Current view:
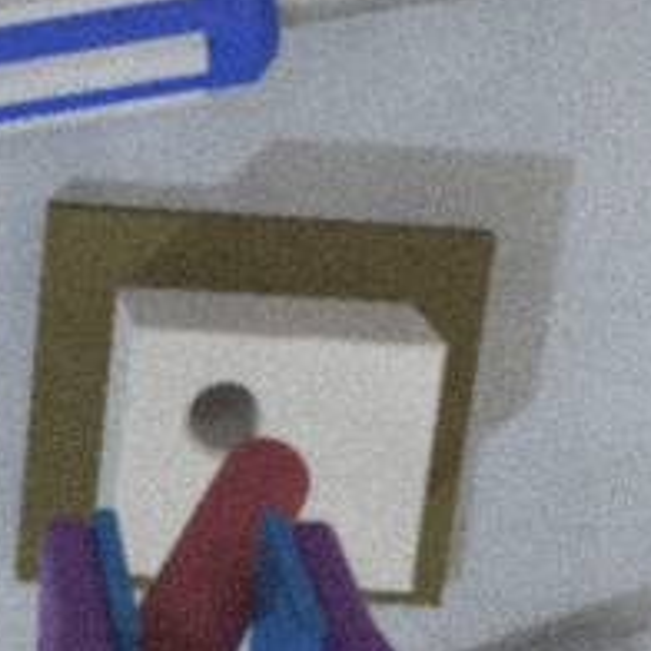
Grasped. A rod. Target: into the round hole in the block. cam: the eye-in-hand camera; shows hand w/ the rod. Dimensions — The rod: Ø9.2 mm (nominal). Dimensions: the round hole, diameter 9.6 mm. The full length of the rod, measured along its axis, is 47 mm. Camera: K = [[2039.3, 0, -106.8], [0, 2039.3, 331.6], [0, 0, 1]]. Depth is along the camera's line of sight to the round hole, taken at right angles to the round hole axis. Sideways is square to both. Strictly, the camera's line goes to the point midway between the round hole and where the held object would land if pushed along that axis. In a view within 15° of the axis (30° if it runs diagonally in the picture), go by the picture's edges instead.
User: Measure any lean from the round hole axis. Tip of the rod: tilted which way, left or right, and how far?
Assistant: 16.9° to the right
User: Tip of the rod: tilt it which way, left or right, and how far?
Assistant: 16.9° to the left
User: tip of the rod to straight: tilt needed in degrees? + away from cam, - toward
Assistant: -9.2°
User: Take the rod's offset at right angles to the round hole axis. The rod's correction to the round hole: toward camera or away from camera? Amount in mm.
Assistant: Away from camera, 14.7 mm.
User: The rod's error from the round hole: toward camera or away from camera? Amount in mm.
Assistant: Toward camera, 14.7 mm.
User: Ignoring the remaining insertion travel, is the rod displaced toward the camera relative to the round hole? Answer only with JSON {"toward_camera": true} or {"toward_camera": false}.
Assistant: {"toward_camera": true}
